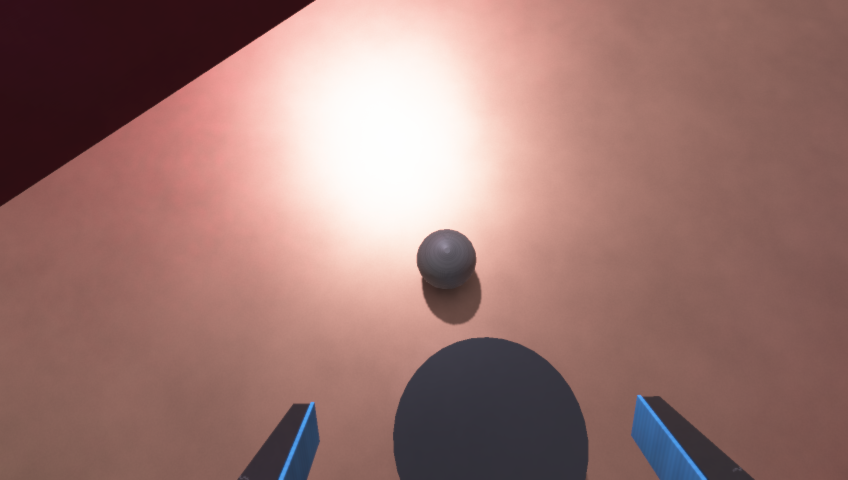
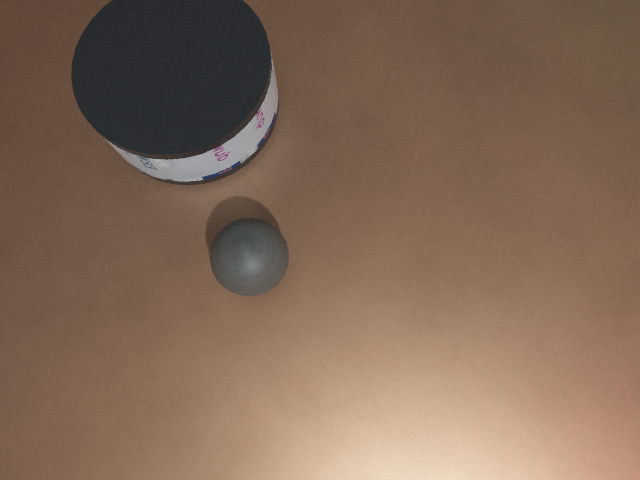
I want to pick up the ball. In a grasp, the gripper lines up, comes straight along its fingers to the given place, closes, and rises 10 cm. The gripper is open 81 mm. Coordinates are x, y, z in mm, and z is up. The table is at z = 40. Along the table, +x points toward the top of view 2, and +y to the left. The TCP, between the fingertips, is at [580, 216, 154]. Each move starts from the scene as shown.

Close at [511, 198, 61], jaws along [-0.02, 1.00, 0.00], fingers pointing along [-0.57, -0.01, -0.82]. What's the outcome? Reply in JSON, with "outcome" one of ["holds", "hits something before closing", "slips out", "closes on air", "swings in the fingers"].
{"outcome": "holds"}

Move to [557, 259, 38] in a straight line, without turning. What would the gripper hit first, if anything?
The can

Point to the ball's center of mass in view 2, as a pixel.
[249, 256]

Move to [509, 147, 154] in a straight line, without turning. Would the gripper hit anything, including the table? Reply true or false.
false

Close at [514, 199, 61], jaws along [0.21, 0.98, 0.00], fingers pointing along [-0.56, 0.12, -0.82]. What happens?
It's held firmly, and lifts cleanly.

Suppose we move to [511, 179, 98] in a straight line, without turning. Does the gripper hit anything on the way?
No.
